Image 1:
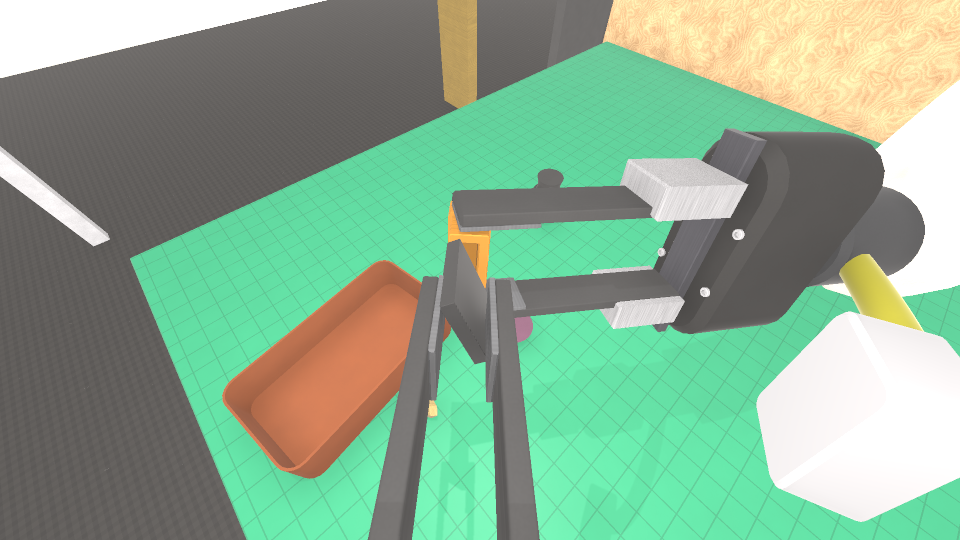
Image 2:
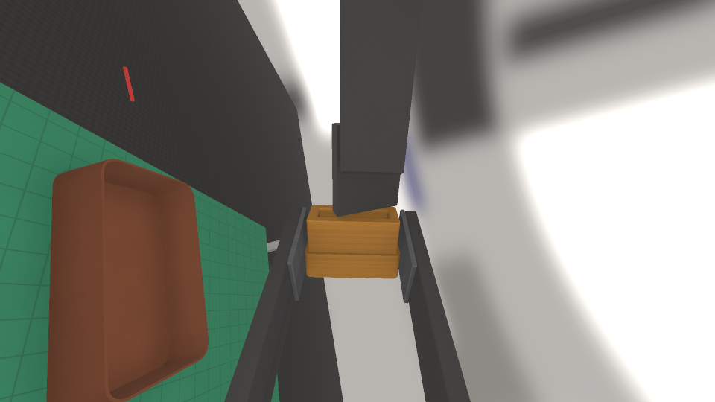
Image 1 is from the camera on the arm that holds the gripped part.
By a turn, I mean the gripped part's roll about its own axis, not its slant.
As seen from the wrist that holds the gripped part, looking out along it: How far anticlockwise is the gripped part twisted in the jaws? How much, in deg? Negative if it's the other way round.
25

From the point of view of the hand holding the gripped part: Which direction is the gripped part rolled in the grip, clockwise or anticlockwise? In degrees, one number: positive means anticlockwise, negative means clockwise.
25

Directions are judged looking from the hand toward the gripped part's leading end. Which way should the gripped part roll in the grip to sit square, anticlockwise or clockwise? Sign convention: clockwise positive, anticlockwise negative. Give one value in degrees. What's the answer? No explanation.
25
